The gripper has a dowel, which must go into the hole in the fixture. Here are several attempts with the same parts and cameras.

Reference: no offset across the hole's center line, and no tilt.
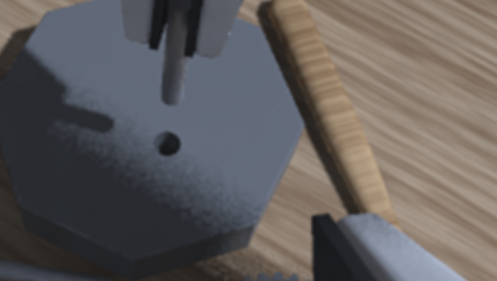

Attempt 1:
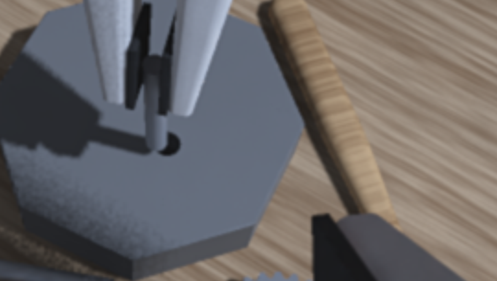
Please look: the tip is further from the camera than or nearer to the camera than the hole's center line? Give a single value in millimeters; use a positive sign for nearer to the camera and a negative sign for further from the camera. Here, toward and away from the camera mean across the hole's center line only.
2.2
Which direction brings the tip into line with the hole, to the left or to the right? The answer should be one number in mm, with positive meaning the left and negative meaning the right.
-2.9
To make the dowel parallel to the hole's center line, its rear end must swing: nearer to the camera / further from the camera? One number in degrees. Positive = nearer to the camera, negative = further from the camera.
-1.8
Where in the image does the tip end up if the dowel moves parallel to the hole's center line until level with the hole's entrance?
[155, 149]

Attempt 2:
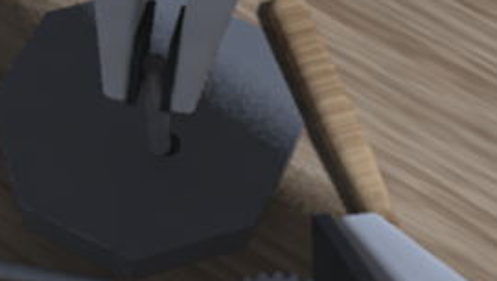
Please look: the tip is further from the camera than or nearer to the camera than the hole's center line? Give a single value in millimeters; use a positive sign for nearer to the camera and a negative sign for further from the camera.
3.3
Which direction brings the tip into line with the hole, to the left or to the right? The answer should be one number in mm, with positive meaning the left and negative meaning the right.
-1.9
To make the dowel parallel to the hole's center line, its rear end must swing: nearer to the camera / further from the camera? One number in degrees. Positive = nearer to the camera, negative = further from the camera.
0.7
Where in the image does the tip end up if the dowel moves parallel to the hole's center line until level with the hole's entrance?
[158, 153]

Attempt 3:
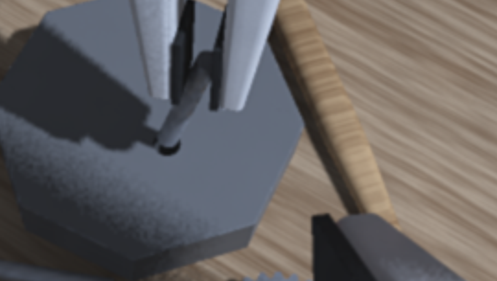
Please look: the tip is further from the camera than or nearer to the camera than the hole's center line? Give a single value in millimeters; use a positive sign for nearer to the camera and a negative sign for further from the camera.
-0.1
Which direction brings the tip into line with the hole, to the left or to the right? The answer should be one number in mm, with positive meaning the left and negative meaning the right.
0.0
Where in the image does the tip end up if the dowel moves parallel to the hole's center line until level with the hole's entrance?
[166, 143]

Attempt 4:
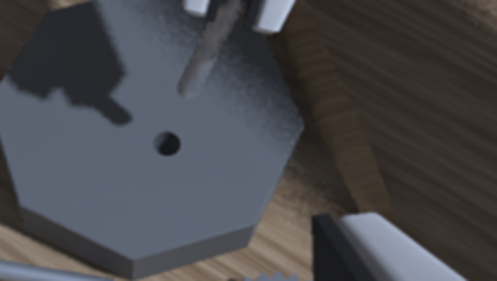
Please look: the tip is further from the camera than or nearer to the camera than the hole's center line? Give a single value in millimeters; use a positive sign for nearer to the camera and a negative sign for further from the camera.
-2.6
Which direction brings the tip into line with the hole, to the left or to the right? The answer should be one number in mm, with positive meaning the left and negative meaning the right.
3.7
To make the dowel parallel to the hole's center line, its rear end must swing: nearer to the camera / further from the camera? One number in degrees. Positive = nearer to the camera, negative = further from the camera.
9.7
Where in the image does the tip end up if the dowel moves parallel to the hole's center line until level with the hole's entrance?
[181, 136]

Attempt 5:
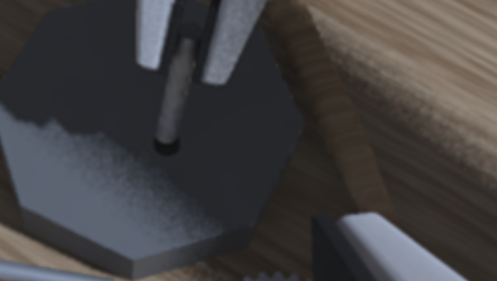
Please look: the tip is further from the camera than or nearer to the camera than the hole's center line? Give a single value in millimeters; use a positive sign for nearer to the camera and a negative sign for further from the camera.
3.2
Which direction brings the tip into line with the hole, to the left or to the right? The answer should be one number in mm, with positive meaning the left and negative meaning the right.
-0.5
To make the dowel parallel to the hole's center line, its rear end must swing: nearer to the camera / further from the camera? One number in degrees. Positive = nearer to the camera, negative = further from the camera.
8.7
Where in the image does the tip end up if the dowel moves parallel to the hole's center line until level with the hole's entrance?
[164, 153]

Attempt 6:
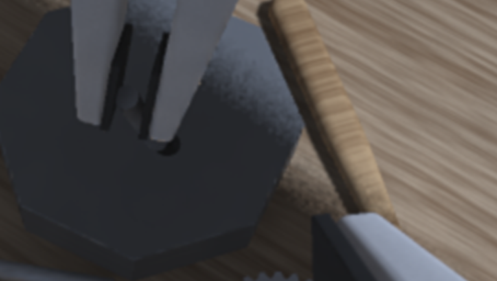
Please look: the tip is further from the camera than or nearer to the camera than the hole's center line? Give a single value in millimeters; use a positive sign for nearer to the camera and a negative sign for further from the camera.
3.5
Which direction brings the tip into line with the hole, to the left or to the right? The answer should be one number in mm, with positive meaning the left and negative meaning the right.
-2.8
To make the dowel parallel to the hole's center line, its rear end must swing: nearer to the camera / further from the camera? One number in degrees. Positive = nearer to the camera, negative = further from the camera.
-14.4
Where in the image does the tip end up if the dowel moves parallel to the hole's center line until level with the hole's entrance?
[155, 154]

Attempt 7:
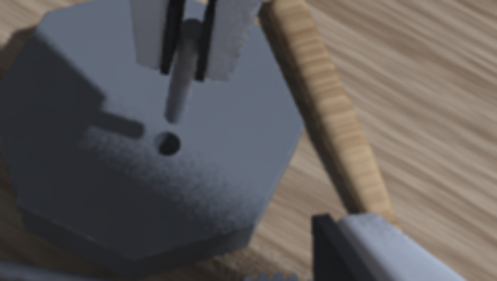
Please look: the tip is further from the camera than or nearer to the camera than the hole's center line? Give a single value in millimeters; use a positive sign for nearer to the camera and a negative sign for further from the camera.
-0.8
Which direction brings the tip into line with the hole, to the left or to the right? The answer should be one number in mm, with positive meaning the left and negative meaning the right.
1.3
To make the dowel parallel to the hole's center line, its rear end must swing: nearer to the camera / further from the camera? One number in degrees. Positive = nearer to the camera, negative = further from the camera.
-0.3
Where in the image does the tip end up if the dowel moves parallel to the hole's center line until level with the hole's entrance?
[171, 141]
